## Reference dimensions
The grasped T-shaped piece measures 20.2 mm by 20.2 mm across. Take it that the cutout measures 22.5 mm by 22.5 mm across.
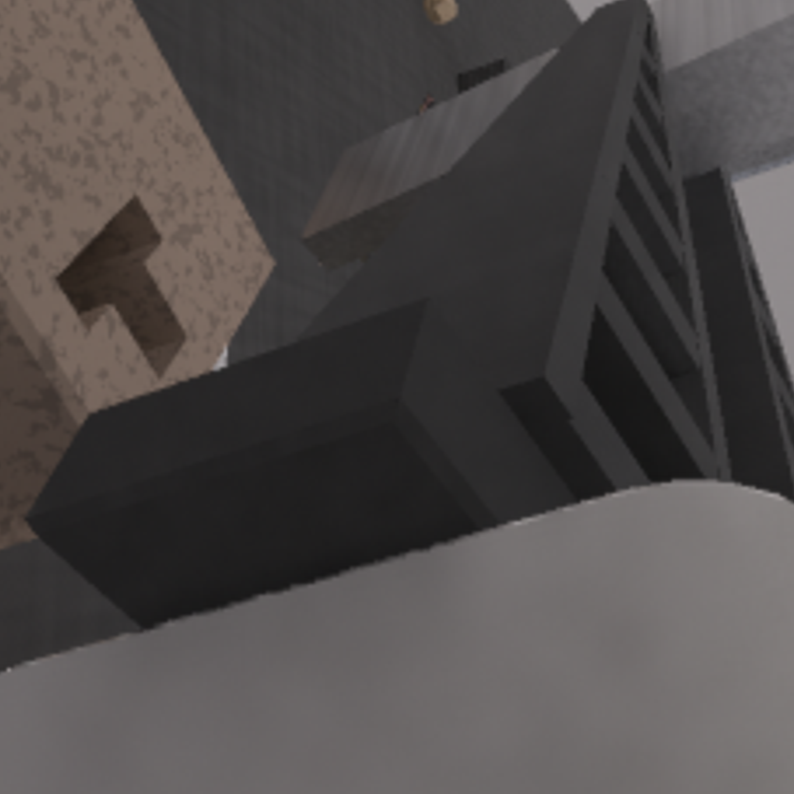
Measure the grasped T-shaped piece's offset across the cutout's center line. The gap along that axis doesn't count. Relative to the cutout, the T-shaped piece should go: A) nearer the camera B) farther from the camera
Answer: A

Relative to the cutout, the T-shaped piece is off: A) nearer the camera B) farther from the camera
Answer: B

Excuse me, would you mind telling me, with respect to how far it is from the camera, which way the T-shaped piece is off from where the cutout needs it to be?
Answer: Too far from the camera

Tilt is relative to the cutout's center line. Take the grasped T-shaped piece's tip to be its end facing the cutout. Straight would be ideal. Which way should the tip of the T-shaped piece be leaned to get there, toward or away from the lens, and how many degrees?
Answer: Toward the lens, 11°

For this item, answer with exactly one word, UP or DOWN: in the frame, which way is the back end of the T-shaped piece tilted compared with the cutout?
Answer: UP

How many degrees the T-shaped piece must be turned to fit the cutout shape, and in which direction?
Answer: 8° clockwise

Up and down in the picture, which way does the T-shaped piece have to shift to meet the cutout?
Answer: Up
